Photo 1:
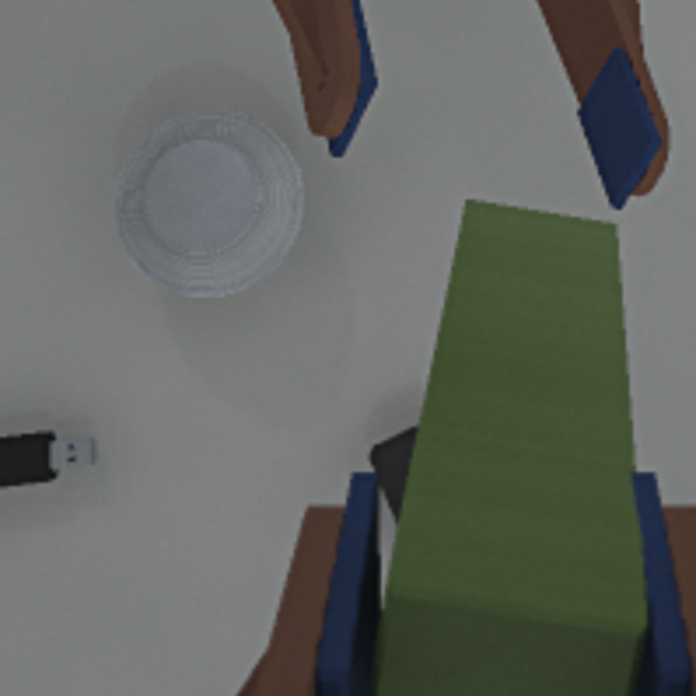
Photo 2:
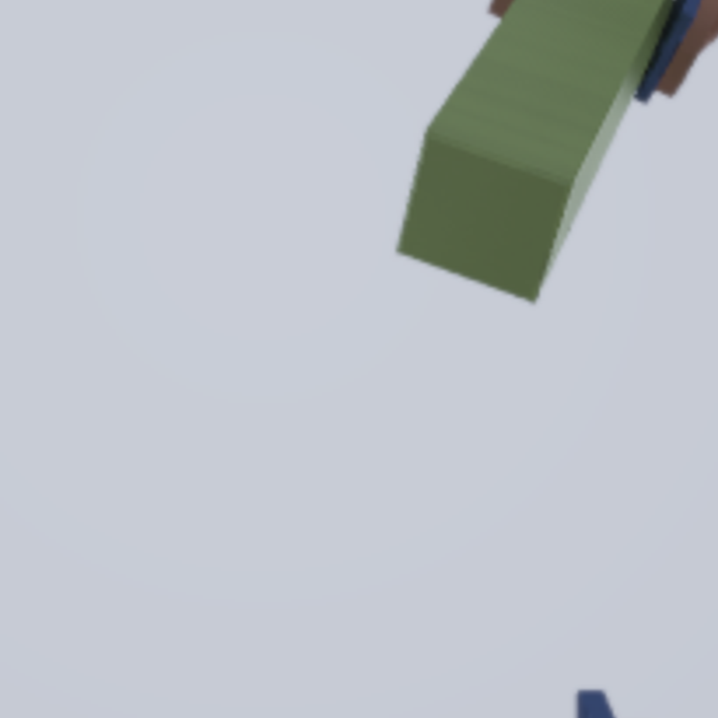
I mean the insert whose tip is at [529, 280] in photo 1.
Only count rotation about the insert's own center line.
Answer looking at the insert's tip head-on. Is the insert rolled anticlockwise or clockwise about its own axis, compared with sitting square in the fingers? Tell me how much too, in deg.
9 degrees anticlockwise

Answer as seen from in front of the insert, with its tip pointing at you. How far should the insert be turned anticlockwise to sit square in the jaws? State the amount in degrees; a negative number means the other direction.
-9

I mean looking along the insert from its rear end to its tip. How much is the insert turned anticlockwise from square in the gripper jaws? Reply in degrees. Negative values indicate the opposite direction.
-9

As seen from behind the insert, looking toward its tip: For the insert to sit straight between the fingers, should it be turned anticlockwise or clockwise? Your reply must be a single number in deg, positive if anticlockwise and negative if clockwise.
9

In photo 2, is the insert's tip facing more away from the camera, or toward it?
toward
